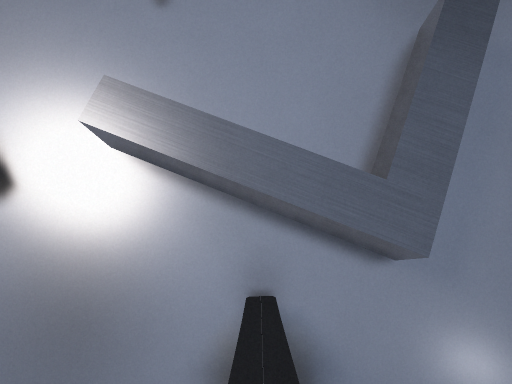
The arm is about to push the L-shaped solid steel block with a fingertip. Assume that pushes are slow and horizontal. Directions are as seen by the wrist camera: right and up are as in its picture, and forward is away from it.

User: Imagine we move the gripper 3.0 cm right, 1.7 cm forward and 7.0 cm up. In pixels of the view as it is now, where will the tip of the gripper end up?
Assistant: (318, 152)

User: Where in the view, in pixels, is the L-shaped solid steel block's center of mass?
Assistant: (328, 140)

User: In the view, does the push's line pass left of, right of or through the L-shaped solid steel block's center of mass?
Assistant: Through it

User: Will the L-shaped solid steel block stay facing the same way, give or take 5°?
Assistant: Yes.

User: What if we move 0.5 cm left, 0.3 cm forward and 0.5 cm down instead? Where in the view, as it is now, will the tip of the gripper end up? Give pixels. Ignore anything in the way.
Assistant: (251, 308)
